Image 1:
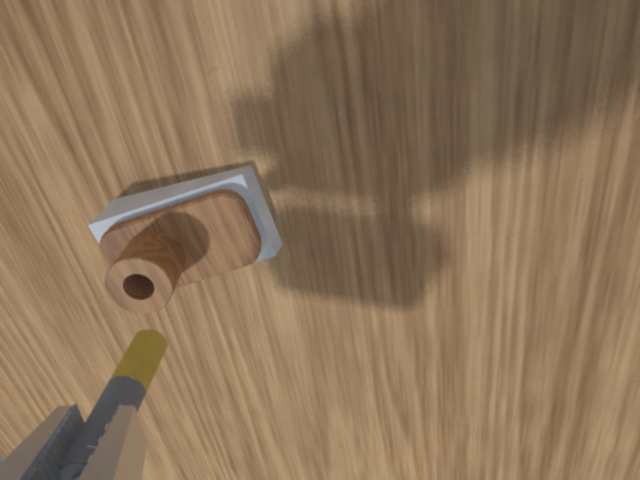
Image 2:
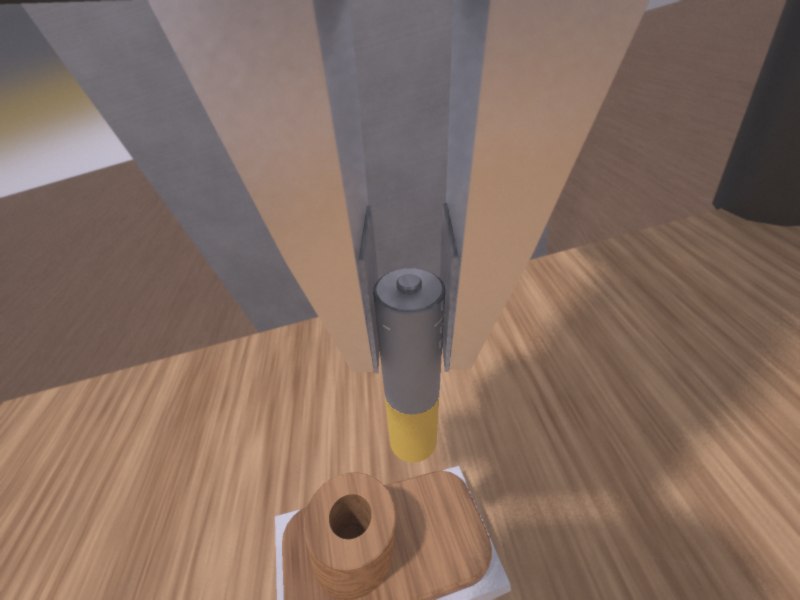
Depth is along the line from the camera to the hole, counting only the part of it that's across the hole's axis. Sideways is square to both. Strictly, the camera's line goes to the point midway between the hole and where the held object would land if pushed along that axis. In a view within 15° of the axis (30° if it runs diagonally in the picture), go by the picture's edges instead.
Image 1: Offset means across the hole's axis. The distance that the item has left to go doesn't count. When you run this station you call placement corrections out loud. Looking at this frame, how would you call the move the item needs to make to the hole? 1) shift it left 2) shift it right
1
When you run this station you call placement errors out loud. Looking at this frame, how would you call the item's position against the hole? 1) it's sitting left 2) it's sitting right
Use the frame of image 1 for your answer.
2
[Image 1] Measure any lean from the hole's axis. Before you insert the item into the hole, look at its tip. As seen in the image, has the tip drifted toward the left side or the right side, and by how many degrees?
The right side, 2 degrees
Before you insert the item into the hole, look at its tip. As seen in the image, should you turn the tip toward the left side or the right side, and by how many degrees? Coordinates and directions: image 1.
The left side, 2 degrees
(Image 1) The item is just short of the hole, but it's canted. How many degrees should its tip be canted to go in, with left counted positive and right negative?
+2°
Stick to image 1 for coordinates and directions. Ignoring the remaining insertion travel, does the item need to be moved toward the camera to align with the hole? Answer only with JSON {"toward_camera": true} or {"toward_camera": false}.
{"toward_camera": false}
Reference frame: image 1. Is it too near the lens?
Yes
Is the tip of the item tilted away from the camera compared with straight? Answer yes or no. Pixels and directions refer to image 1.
no
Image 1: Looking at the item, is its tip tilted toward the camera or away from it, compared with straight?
toward
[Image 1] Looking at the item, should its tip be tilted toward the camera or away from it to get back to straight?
away
